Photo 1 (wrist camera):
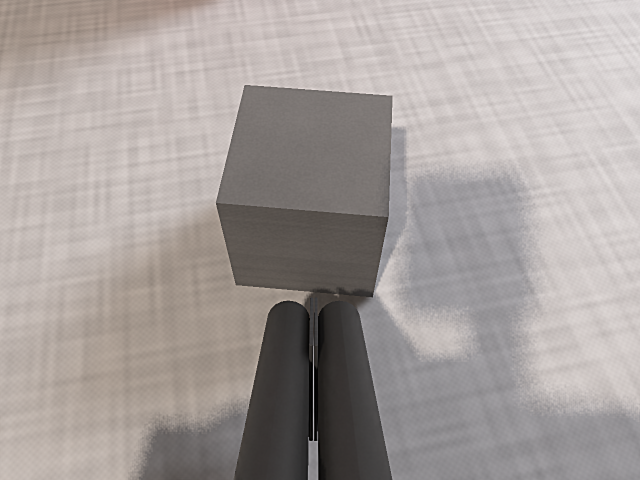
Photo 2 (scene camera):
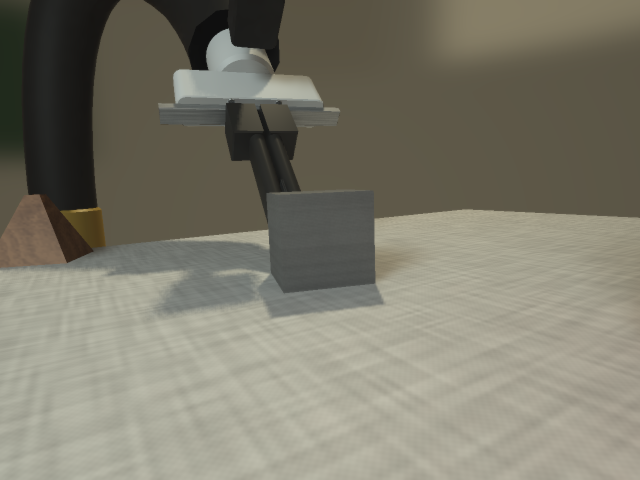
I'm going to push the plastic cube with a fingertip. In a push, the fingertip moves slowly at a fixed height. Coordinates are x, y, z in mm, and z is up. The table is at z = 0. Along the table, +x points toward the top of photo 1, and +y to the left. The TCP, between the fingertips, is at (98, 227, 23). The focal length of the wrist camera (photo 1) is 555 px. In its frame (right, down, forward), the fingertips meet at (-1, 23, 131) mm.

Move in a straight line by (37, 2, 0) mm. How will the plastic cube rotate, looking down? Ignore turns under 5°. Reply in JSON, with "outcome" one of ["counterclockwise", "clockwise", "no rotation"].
{"outcome": "no rotation"}
